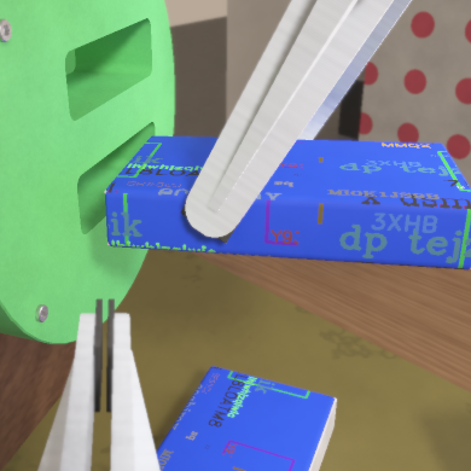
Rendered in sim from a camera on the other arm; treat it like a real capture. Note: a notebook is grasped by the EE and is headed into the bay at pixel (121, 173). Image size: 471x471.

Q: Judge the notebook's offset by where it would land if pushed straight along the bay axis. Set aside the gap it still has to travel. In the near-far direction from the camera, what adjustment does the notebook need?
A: Move it farther from the camera.
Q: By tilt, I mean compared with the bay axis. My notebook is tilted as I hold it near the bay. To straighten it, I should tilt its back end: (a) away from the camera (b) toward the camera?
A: b
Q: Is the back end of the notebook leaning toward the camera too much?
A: No
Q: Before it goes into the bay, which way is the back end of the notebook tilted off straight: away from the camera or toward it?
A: The back end is tilted 9.4° away from the camera.
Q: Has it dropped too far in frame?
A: Yes
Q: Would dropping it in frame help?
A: No
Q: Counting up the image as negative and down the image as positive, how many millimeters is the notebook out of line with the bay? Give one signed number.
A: +4 mm
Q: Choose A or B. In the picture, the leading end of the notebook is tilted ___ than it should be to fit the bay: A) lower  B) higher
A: A
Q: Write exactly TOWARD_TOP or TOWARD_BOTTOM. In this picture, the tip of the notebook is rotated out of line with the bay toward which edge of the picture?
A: TOWARD_BOTTOM
